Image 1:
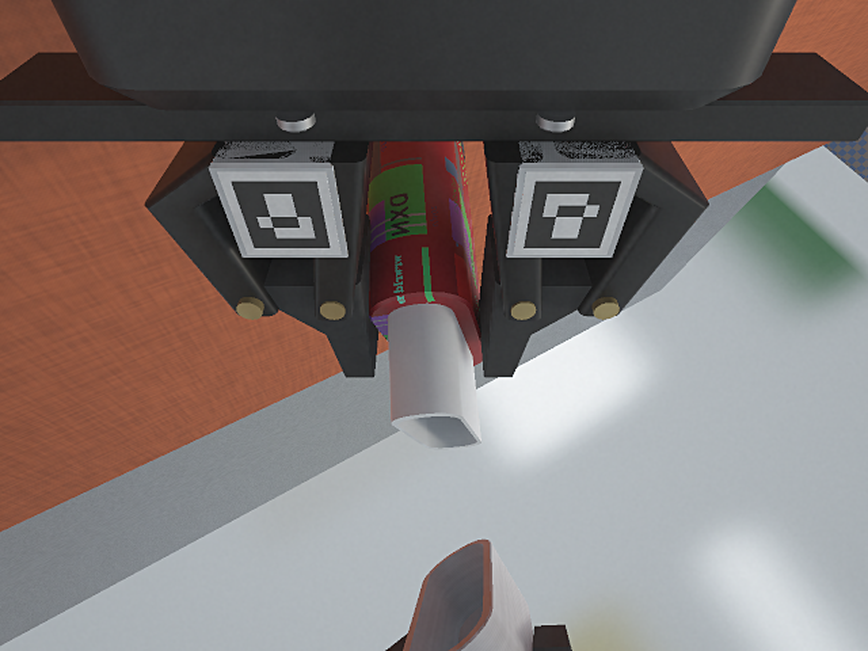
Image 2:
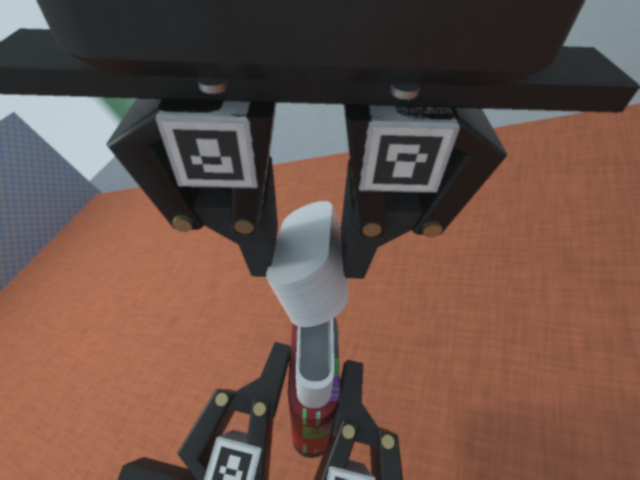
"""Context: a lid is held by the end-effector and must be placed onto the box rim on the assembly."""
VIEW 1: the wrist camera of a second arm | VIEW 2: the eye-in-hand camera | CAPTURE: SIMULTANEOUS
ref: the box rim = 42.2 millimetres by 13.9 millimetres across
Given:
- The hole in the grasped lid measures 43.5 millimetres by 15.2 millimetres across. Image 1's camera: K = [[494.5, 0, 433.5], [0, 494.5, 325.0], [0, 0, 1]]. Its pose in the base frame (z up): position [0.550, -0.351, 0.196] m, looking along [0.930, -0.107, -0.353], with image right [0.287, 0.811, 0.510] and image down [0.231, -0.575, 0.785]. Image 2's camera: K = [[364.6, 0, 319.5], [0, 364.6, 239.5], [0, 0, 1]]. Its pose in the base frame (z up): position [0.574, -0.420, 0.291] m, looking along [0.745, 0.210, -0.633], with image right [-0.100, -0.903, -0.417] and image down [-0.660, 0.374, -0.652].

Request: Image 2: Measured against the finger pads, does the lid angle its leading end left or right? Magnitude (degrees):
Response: right, 24°
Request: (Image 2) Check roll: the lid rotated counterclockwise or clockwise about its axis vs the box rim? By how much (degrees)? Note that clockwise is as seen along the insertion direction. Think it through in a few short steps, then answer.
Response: Across its leading end, its midline runs from (296, 283) to (348, 267)
Matched to the box rim, that would run from (296, 283) to (348, 267)
So it's rolled about 0°
So: 0°
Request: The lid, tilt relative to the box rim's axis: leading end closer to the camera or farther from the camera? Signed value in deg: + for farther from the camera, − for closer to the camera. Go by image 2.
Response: -19
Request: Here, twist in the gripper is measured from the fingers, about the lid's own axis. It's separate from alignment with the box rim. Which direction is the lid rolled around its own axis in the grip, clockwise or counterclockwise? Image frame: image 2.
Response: clockwise
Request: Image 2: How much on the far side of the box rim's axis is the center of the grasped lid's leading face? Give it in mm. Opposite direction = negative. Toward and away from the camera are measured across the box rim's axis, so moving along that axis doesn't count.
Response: 5.5
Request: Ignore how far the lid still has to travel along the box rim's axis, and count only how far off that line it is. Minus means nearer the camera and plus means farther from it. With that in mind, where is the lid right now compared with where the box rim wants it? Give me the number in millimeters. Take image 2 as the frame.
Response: +5.5 mm
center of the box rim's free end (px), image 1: (442, 434)
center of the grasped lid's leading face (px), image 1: (451, 592)
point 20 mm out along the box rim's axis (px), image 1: (449, 534)
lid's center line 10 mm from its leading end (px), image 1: (477, 637)
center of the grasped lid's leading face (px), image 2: (321, 275)
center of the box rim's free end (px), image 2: (315, 333)
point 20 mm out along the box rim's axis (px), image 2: (316, 306)
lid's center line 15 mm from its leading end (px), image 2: (303, 239)
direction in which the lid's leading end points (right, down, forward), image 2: [0.38, 0.81, 0.45]
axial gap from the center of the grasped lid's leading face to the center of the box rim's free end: 30.9 mm
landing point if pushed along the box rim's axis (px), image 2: (319, 320)
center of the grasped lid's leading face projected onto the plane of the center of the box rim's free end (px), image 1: (440, 439)
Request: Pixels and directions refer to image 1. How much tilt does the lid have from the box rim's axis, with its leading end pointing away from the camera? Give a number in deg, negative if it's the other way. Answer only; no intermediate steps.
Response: -15
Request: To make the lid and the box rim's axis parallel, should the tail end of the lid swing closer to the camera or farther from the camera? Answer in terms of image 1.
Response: closer
